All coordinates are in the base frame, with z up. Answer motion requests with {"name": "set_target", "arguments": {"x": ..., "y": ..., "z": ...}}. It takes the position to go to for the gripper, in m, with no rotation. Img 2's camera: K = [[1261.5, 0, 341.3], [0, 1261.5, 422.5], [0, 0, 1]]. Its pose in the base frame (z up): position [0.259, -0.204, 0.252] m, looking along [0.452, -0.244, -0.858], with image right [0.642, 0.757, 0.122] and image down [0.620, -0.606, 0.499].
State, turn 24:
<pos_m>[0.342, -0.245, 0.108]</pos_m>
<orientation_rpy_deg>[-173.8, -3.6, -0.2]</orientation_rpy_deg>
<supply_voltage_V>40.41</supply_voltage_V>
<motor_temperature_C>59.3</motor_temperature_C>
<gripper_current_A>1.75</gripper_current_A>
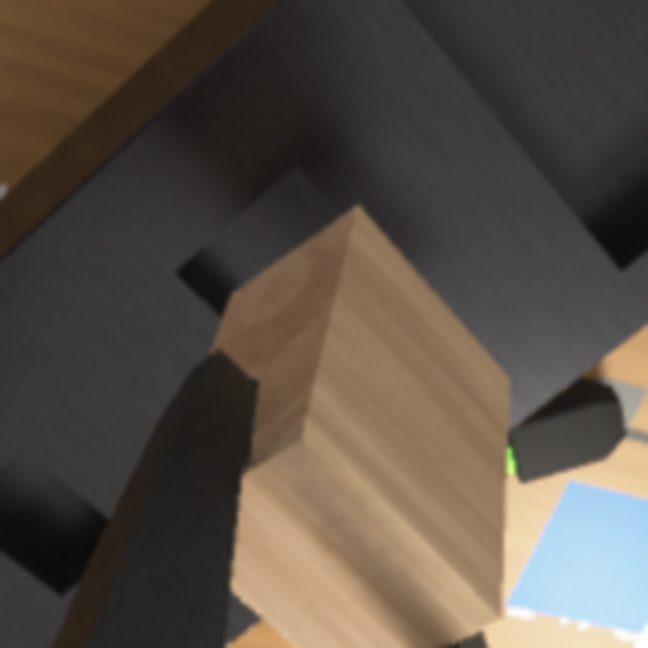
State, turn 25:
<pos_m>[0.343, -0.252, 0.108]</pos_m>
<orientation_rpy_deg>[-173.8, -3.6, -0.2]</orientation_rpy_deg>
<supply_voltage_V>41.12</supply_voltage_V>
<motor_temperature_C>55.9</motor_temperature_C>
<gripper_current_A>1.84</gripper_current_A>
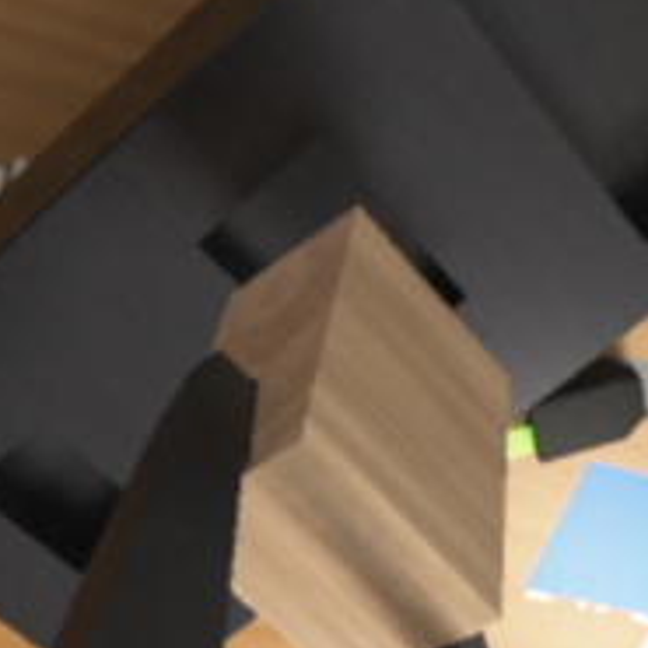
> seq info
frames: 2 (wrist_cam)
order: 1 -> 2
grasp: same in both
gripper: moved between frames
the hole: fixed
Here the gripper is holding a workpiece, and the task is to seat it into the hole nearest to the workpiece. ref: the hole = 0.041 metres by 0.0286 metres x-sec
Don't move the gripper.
{"name": "set_target", "arguments": {"x": 0.343, "y": -0.252, "z": 0.108}}
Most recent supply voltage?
41.12 V
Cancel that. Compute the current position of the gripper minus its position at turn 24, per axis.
[0.001, -0.007, 0.000]
